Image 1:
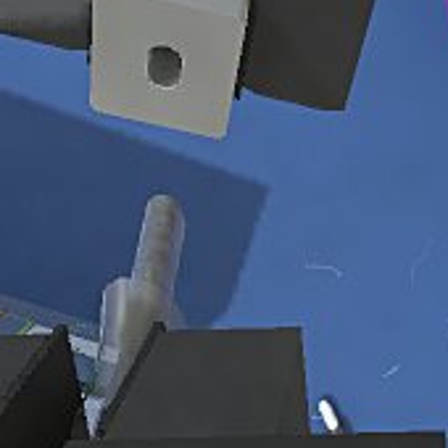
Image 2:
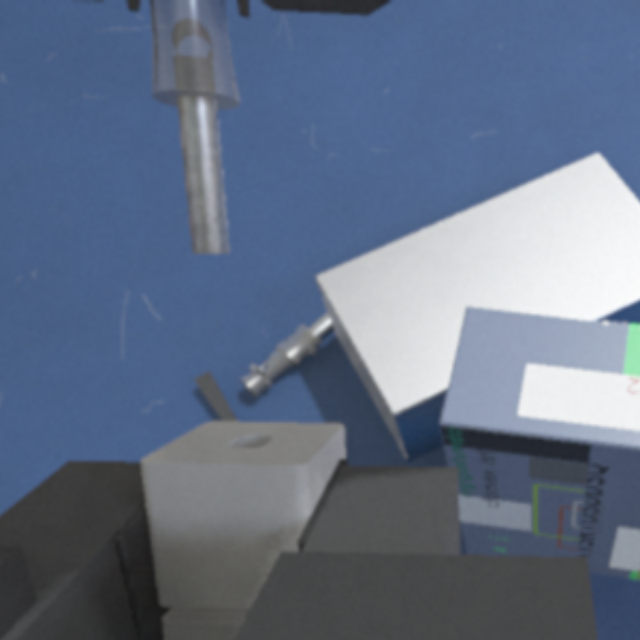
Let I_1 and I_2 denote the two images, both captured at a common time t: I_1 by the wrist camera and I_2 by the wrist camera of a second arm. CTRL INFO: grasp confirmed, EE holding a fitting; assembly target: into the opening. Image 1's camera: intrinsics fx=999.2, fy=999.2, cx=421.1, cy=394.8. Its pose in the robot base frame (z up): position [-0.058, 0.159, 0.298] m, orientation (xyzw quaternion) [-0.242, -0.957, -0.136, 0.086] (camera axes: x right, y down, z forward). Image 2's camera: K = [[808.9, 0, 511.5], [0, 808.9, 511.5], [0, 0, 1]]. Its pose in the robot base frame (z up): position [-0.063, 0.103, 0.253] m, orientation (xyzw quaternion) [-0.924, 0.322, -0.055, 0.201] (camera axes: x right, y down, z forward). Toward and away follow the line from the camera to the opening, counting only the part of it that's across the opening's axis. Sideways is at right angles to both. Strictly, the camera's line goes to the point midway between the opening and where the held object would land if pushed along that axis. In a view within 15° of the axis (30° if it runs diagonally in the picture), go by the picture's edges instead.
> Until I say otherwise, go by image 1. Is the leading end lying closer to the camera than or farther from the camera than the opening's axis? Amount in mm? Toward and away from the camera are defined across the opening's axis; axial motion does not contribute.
2.2 mm farther
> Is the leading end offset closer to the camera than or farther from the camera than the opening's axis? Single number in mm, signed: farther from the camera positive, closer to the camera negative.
2.2
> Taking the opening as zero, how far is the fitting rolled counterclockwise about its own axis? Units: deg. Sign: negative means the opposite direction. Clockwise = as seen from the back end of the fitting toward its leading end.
18
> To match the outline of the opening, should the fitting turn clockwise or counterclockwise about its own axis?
clockwise
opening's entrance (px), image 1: (164, 67)
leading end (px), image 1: (167, 212)
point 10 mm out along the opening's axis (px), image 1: (149, 137)
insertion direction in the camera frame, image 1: [0.02, -0.85, 0.52]
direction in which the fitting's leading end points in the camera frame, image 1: [0.02, -0.85, 0.52]
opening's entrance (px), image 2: (251, 441)
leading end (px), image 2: (211, 253)
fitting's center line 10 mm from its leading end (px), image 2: (200, 134)
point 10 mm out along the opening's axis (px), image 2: (241, 334)
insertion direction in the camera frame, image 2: [-0.02, 0.95, 0.32]
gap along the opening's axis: 17.0 mm
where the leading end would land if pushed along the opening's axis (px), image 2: (229, 435)
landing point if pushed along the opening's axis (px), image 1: (191, 91)
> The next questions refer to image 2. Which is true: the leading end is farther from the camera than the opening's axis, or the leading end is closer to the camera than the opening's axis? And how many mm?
3.2 mm farther
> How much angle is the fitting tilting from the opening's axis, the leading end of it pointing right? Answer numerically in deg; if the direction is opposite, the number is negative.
0
